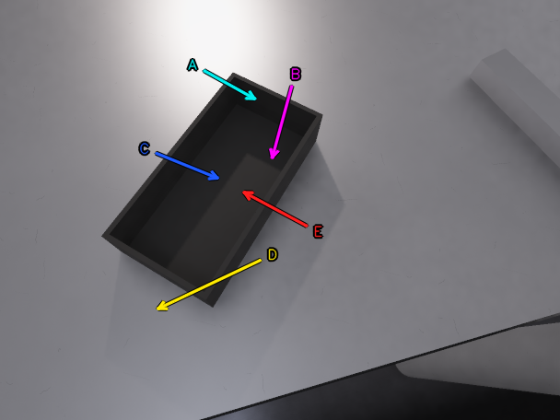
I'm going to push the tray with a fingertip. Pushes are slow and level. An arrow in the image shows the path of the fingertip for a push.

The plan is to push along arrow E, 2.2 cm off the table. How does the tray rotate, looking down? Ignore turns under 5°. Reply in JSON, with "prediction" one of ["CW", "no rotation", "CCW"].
{"prediction": "no rotation"}
